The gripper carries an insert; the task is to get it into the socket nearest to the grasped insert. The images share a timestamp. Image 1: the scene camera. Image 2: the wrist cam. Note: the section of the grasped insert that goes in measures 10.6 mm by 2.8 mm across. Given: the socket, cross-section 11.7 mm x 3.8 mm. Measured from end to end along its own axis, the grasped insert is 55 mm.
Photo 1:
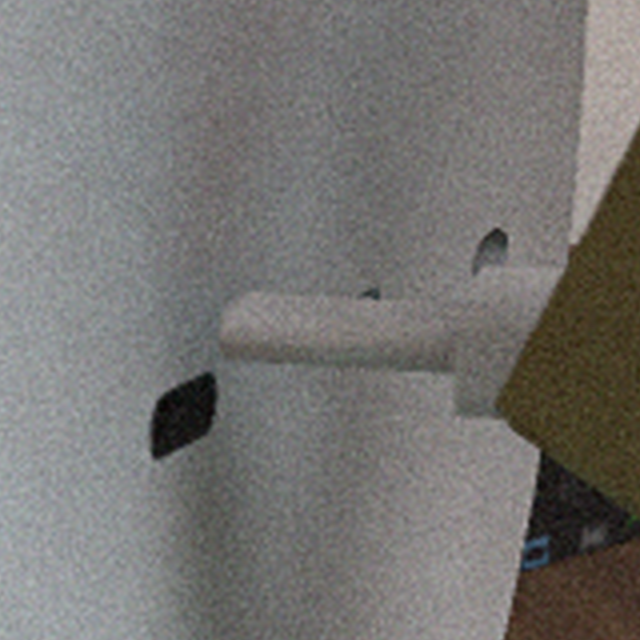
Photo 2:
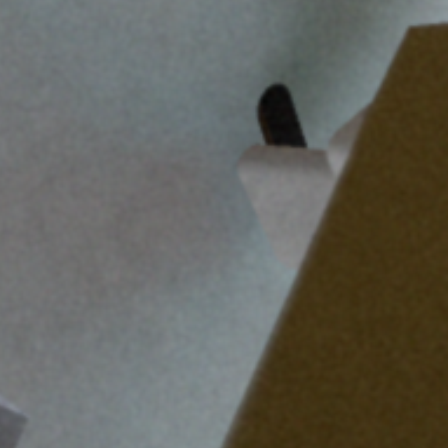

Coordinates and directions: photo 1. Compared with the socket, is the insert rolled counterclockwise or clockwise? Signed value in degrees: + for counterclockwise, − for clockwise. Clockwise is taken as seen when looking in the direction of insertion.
-1
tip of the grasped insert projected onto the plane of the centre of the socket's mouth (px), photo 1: (185, 319)
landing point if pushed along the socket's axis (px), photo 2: (241, 199)
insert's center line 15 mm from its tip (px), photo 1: (499, 340)
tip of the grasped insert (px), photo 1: (234, 325)
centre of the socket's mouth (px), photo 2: (288, 148)
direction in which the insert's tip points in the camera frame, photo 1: [-0.97, -0.03, 0.25]
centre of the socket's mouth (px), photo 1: (184, 415)
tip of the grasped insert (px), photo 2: (270, 206)

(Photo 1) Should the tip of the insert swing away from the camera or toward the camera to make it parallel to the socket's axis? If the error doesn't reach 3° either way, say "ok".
away

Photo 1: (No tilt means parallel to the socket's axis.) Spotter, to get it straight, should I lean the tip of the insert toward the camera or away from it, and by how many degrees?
Away from the camera, 9°

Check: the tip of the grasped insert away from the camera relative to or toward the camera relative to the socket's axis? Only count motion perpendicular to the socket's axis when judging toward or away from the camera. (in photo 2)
toward

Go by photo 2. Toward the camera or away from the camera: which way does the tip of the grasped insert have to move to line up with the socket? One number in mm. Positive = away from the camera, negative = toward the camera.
+3.4

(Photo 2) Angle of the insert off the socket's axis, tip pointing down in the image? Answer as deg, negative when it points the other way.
+5

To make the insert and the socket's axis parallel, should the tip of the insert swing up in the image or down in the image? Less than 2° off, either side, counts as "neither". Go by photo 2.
up
